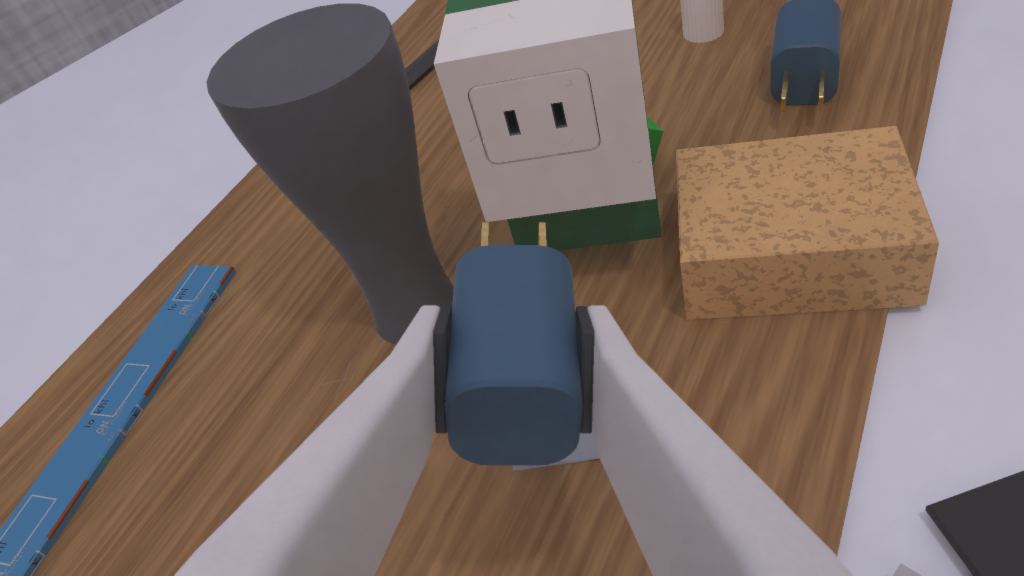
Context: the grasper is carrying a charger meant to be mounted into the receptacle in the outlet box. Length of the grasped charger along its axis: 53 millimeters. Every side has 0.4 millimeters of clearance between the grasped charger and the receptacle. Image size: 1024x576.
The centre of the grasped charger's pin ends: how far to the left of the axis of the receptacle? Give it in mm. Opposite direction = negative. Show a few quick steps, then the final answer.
Tip at [513, 231], receptacle at [535, 119]
Gap along the axis ≈ 44.5 mm
Pushed straight in, it lands at [522, 119]
Its miss has a component of 13.2 px left
Scale that way ≈ 3.77 px/mm
Offset = 13.2 / 3.77 = 3.5 mm
Final answer: 3.5

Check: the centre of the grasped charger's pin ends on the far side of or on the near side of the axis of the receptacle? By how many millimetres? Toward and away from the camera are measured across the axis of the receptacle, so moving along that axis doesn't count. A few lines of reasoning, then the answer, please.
Tip at [513, 231], receptacle at [535, 119]
Gap along the axis ≈ 44.5 mm
Pushed straight in, it lands at [522, 119]
Its miss has a component of 1.2 px to the far side
Scale that way ≈ 3.18 px/mm
Offset = 1.2 / 3.18 = 0.4 mm
Final answer: far side, 0.4 mm

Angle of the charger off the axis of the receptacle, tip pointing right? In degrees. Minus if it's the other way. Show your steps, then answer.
Tip at [513, 231]
50 mm back along its center line: [513, 413]
If it were straight, that would be at [499, 415]
The difference has a component of 13.8 px right
At about 5.48 px/mm, that's 13.8 / 5.48 = 2.5 mm
Its rear end leans asin(2.5 / 50) = 3° that way, so its tip points left
Final answer: -3

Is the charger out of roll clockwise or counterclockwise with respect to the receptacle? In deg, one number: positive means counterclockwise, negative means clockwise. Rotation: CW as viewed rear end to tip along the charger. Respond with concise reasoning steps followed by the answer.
Across its tip, its midline runs from [482, 231] to [545, 231]
Matched to the receptacle, that would run from [483, 237] to [544, 226]
So it's rolled about 13° clockwise
Final answer: -13

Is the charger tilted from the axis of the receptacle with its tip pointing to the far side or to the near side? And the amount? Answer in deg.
far side, 1 degree

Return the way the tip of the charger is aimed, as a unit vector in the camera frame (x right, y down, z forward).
[0.00, -0.71, 0.70]

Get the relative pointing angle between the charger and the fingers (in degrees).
31 degrees

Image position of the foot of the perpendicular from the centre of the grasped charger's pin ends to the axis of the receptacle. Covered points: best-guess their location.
[529, 231]

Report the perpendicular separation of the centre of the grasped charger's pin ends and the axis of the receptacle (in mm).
3.5 mm
